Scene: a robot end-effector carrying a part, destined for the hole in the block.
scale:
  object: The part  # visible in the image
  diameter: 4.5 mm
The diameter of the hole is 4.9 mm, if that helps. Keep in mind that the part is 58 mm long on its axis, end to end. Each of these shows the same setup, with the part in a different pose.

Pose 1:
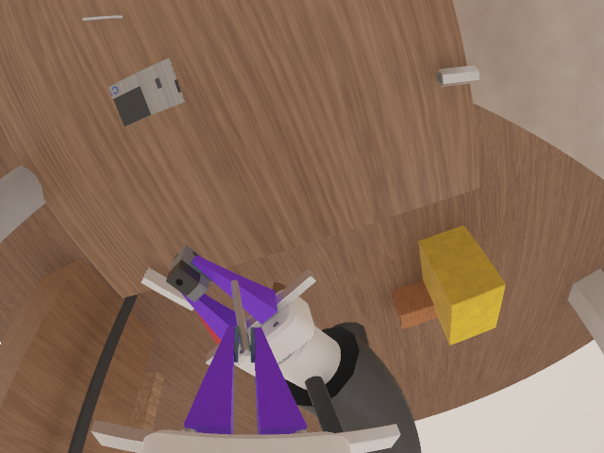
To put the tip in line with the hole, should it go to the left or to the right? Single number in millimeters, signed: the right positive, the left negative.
-33.3
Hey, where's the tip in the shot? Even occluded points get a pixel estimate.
[234, 282]
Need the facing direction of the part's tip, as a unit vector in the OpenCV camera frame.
[-0.28, -0.41, 0.87]

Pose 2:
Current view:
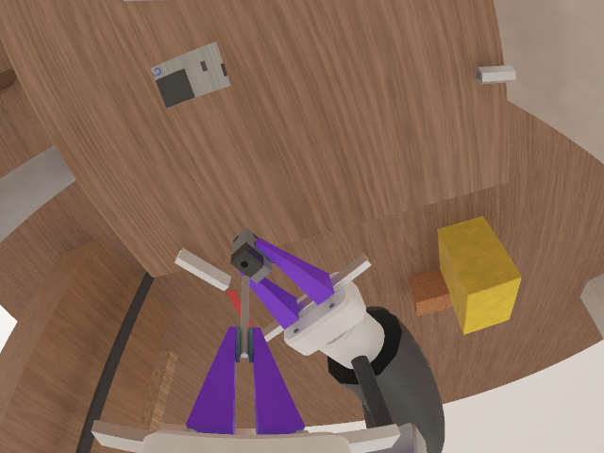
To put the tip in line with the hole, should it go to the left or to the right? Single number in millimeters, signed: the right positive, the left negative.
-1.1
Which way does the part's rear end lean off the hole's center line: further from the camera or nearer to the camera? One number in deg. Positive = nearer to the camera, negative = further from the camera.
-2
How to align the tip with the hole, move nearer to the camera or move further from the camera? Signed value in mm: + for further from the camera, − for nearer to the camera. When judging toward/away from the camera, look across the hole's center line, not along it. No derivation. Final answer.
-2.3
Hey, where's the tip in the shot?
[245, 277]
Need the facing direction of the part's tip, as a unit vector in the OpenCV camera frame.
[-0.13, -0.49, 0.86]
